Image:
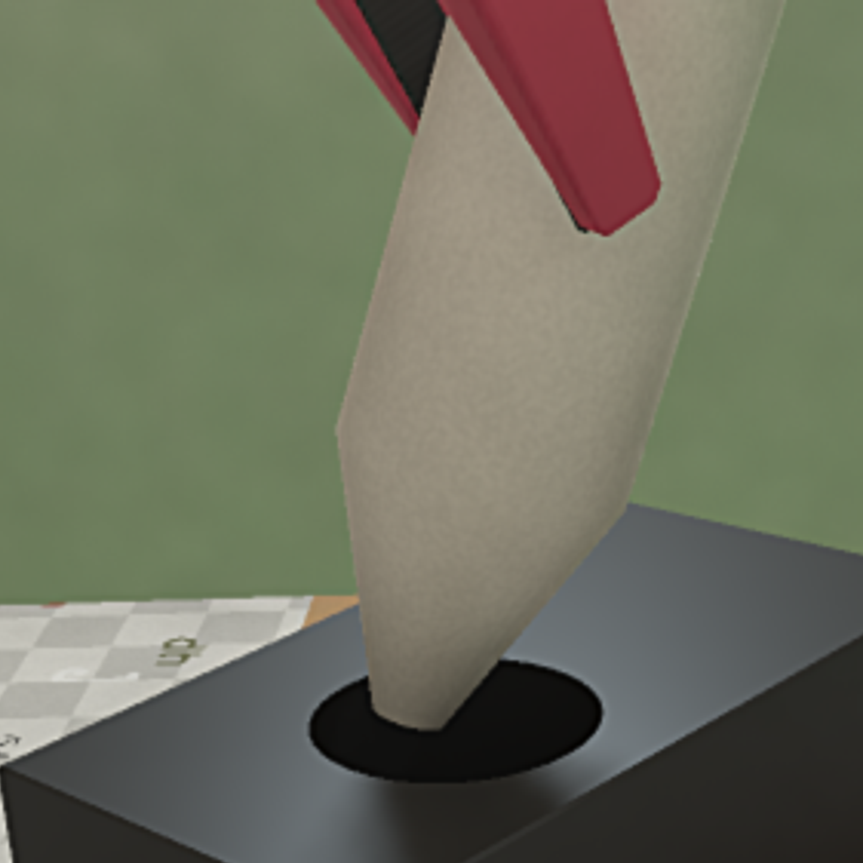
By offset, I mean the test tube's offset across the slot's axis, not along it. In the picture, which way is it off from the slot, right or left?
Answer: left
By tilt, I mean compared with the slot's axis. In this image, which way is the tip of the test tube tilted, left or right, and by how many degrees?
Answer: Left, 20 degrees
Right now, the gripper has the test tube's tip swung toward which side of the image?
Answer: Left
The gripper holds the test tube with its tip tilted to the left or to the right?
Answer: The tip is tilted to the left.
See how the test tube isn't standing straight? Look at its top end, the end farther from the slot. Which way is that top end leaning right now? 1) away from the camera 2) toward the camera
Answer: 1
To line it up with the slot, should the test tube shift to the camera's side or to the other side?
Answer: the other side
